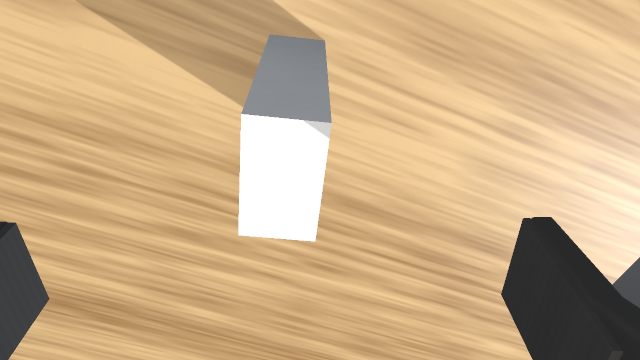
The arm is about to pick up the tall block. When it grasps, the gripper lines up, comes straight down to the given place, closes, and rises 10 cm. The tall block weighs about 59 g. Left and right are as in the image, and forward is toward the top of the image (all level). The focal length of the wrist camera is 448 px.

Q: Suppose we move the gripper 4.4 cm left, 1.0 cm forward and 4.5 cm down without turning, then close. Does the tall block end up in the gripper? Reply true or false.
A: false

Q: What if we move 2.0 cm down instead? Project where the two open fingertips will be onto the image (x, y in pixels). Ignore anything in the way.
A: [74, 211] and [482, 208]

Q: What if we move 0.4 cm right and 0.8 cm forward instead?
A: [40, 234] and [536, 230]
